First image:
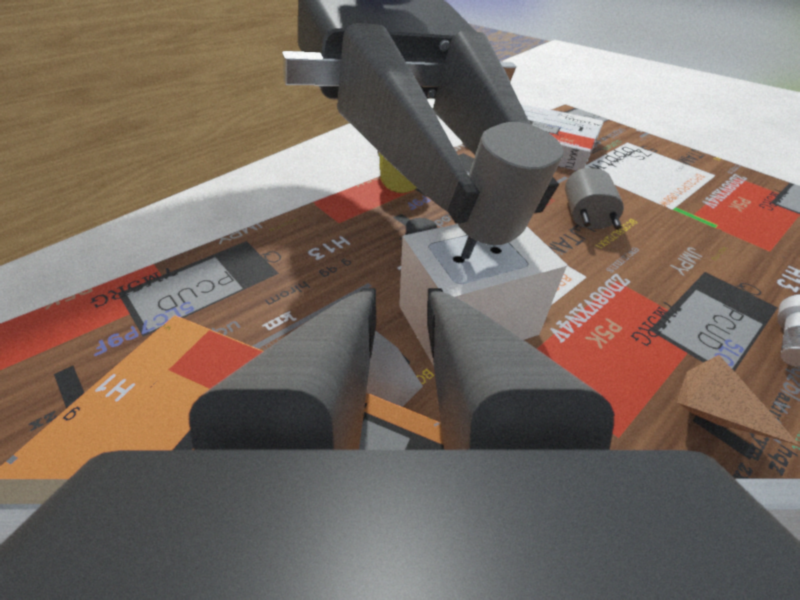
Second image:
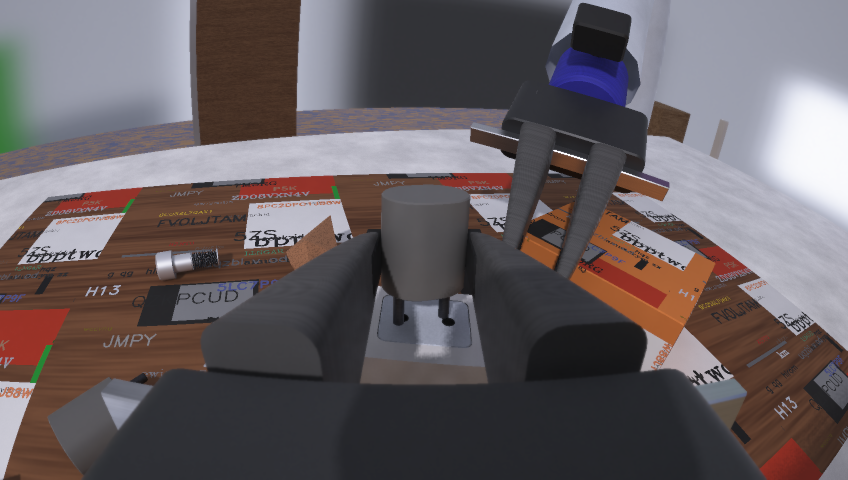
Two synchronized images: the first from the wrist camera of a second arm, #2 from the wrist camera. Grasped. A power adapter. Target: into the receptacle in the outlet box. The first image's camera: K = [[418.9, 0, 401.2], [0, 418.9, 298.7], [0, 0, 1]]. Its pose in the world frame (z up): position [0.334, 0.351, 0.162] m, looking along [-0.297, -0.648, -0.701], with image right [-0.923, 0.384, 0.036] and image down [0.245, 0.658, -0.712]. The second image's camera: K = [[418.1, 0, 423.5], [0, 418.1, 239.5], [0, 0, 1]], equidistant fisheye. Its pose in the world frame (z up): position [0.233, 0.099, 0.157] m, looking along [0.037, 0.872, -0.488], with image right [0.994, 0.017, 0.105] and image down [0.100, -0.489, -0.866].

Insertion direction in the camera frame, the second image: [-0.11, 0.87, 0.49]
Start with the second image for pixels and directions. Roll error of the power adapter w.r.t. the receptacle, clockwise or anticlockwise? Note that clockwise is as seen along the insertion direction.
Anticlockwise
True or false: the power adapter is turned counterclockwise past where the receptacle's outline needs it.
True
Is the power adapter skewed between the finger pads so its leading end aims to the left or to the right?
Left
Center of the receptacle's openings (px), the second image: [425, 319]
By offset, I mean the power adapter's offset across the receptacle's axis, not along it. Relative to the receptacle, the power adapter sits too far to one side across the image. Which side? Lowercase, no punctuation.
left
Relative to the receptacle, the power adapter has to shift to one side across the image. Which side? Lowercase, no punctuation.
right
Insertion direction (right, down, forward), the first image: [-0.04, 0.71, 0.70]
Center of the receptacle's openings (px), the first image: [477, 254]
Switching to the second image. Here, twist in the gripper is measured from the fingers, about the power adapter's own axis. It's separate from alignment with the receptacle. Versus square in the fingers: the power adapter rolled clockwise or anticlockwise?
Anticlockwise
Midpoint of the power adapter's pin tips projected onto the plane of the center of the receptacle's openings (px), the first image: [478, 251]
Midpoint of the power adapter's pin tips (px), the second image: [421, 320]
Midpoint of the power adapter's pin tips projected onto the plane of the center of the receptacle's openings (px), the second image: [420, 322]
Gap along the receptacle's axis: 1.5 mm
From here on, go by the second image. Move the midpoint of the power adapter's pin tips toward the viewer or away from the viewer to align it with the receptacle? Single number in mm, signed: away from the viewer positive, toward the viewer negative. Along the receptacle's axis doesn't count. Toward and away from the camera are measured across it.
2.3
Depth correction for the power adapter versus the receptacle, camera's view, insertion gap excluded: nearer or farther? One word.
farther
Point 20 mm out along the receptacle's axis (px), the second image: [430, 280]
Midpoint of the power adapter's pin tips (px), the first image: [479, 248]
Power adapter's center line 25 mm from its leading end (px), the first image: [497, 204]
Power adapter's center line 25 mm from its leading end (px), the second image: [423, 263]
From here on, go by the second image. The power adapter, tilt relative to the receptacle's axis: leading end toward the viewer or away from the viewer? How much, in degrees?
8.5° toward
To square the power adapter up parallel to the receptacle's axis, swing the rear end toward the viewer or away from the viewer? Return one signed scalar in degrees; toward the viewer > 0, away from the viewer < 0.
8.5
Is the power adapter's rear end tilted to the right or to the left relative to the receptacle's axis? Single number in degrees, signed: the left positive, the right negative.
4.6
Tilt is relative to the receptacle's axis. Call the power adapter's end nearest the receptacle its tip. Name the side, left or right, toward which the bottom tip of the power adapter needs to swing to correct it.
left
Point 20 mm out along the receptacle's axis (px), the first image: [485, 216]
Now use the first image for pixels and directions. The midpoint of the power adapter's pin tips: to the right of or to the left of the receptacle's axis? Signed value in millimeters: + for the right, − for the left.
0.1
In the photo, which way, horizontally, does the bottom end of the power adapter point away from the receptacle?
Left
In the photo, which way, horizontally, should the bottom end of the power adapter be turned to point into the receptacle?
Right
